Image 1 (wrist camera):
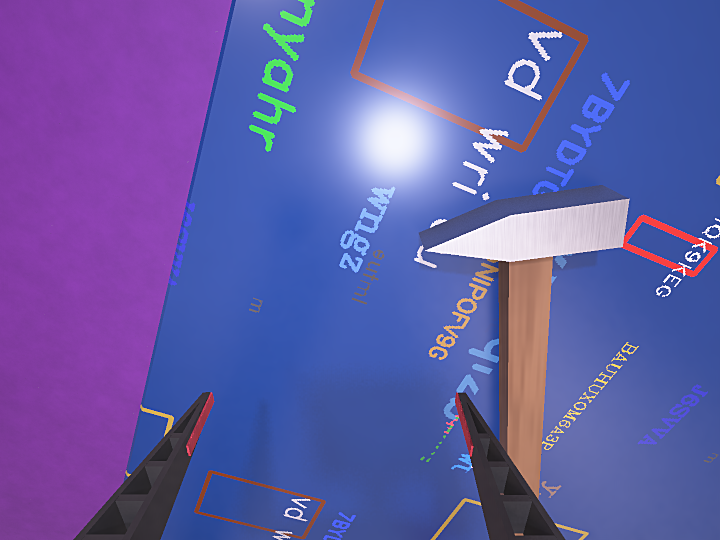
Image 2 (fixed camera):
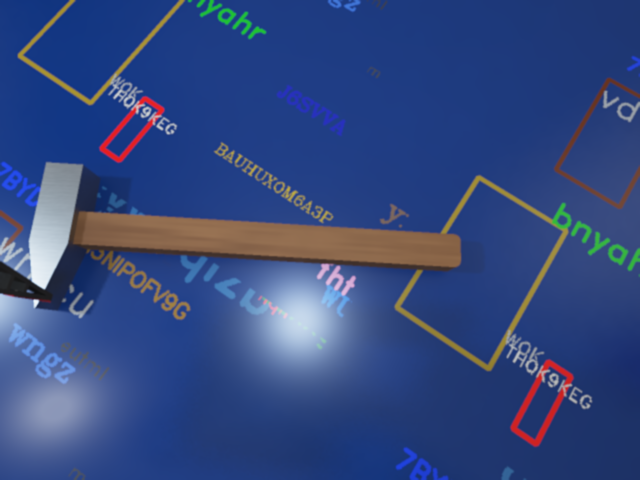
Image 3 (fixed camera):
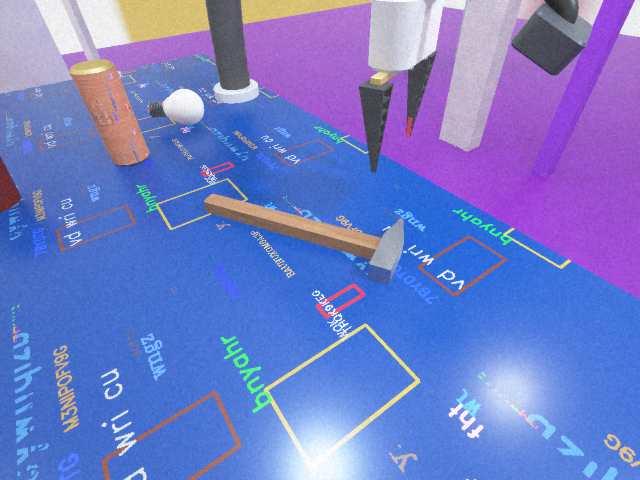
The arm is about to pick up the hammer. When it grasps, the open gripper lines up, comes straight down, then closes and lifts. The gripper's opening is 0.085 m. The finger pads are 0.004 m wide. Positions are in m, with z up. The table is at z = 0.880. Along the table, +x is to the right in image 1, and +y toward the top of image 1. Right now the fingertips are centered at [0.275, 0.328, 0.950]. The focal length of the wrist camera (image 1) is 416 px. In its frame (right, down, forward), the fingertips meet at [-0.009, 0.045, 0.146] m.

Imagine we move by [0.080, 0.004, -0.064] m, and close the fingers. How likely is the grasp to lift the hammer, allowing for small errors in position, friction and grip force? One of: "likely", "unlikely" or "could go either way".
likely
